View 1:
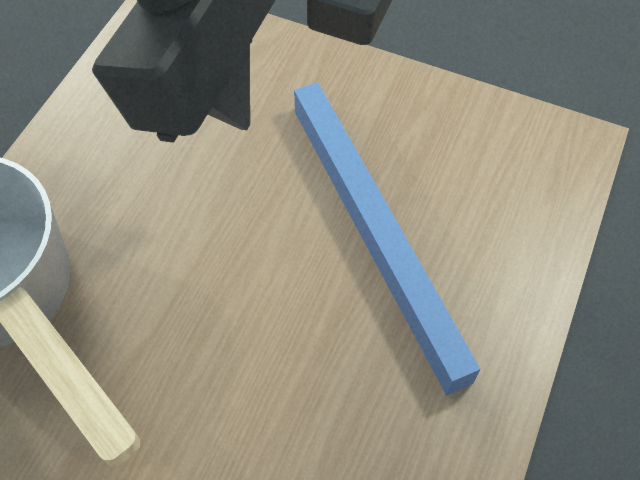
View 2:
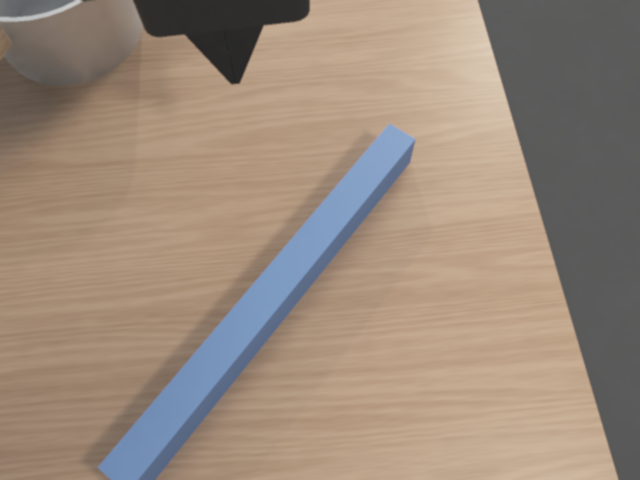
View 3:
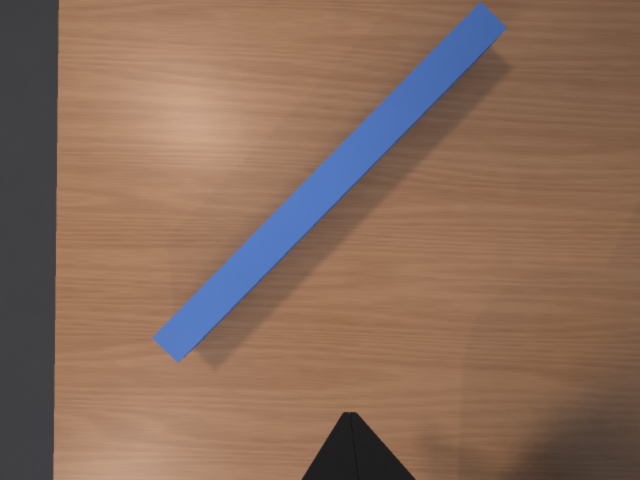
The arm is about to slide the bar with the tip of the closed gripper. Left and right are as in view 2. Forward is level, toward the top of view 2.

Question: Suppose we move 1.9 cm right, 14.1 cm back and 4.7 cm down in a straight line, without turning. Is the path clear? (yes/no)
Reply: yes
